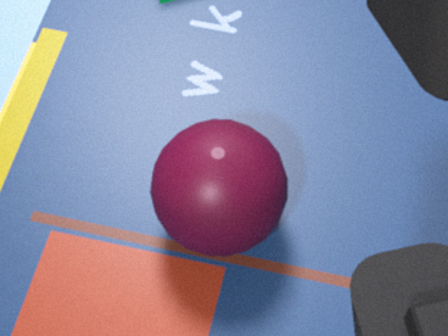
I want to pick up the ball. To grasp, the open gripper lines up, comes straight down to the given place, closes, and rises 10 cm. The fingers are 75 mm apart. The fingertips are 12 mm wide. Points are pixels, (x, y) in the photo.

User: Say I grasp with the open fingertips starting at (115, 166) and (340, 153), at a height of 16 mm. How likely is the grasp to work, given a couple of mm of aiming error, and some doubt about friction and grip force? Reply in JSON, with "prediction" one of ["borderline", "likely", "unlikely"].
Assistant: {"prediction": "borderline"}
